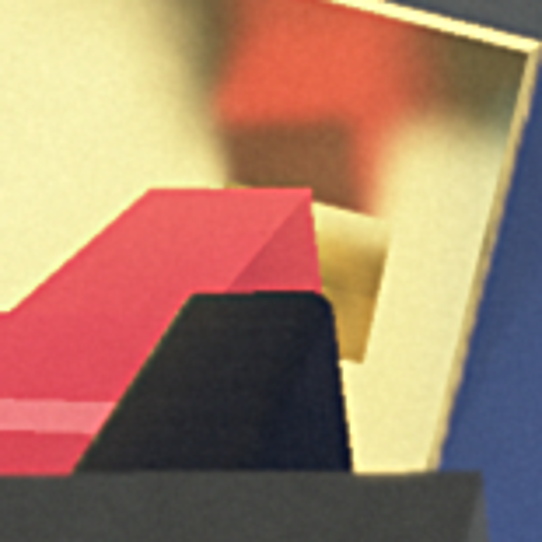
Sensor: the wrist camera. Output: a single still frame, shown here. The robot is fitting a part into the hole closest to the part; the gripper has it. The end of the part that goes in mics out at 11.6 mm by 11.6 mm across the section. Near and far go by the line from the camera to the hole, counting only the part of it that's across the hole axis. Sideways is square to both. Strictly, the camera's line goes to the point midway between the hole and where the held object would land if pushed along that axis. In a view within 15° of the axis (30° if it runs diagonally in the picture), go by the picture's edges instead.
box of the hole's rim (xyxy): [201, 180, 395, 364]
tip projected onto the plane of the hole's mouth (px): (268, 219)
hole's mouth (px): (296, 275)
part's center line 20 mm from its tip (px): (108, 417)
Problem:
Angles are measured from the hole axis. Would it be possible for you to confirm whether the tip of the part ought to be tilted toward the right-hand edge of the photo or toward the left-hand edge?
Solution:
It ought to be tilted toward the left-hand edge.
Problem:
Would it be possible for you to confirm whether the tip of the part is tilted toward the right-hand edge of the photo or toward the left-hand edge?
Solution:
It is tilted toward the right-hand edge.
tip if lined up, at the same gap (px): (272, 320)
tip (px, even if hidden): (242, 261)
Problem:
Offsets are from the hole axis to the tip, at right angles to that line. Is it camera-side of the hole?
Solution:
Yes.
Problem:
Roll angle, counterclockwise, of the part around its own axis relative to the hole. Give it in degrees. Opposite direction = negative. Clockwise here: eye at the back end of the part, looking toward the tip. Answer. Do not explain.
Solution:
16.8
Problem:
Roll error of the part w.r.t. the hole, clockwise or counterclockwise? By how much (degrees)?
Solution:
counterclockwise, 16.8°
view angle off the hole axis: 33.6°
